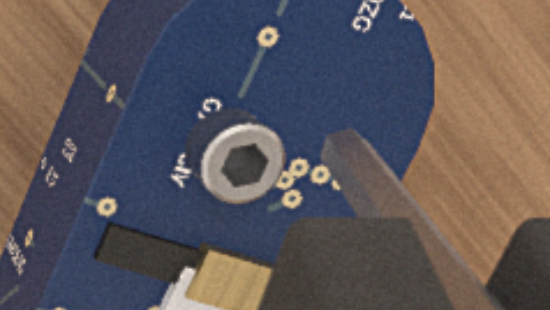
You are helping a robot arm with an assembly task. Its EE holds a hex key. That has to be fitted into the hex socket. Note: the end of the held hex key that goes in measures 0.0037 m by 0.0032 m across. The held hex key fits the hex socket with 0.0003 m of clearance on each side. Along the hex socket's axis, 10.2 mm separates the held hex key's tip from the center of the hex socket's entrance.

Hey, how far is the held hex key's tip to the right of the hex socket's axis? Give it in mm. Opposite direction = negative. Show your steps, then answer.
Tip at (343, 149), hex socket at (244, 165)
Gap along the axis ≈ 10.2 mm
Pushed straight in, it lands at (296, 114)
Its miss has a component of 44.2 px to the right
Scale that way ≈ 11.45 px/mm
Offset = 44.2 / 11.45 = 3.9 mm
Answer: 3.9
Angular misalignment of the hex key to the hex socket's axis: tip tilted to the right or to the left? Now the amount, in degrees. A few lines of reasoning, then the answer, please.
Tip at (343, 149)
30 mm back along its center line: (425, 262)
If it were straight, that would be at (543, 299)
The difference has a component of 117.6 px to the left
At about 16.61 px/mm, that's 117.6 / 16.61 = 7.1 mm
Its rear end leans asin(7.1 / 30) = 14° that way, so its tip points to the right
Answer: 14 deg right
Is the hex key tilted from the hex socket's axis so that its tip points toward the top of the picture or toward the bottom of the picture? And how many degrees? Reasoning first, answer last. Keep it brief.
Tip at (343, 149)
30 mm back along its center line: (425, 262)
If it were straight, that would be at (543, 299)
The difference has a component of 32.5 px toward the top of the picture
At about 15.71 px/mm, that's 32.5 / 15.71 = 2.1 mm
Its rear end leans asin(2.1 / 30) = 4° that way, so its tip points toward the bottom of the picture
Answer: 4 deg down
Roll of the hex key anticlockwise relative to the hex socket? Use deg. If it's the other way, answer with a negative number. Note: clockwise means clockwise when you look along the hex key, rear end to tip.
10
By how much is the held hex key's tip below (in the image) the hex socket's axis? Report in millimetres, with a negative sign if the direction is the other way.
-4.7
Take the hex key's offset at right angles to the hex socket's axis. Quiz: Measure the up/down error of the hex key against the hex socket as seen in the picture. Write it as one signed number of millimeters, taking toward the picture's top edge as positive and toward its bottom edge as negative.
+4.7 mm
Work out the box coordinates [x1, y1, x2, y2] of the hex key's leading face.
[320, 128, 367, 171]
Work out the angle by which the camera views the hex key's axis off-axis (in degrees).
16
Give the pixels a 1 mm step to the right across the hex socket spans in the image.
11.4
